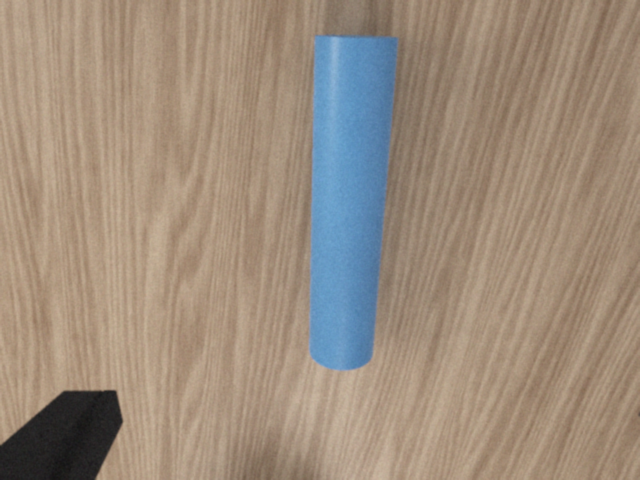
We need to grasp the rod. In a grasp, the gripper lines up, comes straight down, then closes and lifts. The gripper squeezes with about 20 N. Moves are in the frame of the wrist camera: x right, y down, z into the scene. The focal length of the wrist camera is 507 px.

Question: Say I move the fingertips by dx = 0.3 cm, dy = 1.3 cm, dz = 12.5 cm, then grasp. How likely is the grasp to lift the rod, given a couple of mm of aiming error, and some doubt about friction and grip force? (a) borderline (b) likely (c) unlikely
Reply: b

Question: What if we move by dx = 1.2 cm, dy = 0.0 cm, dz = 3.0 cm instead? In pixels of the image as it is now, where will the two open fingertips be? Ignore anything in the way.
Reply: (214, 365) and (612, 360)

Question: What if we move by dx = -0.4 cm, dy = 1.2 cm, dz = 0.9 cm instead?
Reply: (120, 447) and (597, 441)

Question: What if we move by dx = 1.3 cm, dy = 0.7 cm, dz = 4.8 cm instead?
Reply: (233, 375) and (580, 370)

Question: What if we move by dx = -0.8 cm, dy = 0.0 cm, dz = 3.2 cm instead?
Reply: (137, 364) and (528, 358)

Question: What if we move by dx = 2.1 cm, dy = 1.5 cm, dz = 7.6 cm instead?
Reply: (268, 376) and (559, 372)
